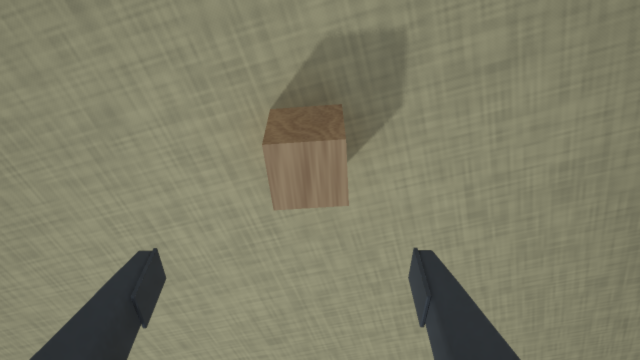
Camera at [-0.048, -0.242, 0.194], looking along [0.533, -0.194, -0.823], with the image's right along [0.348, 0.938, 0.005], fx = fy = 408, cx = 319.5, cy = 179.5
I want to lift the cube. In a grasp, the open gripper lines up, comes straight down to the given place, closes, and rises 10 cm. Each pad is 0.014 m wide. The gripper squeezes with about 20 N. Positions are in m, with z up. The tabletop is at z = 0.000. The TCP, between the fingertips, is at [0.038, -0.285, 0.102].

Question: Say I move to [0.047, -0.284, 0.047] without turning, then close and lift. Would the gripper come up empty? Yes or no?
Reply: Yes

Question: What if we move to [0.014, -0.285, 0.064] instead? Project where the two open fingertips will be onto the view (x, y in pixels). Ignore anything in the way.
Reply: [159, 142] and [377, 142]

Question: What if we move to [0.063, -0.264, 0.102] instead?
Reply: [255, 295] and [487, 294]

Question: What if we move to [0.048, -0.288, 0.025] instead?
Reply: [218, 162] and [380, 162]

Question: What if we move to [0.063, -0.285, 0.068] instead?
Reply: [221, 243] and [409, 243]

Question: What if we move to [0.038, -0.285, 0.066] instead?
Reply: [190, 196] and [393, 196]

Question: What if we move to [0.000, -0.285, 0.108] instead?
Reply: [73, 183] and [381, 182]

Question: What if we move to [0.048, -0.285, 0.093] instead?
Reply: [185, 264] and [412, 264]
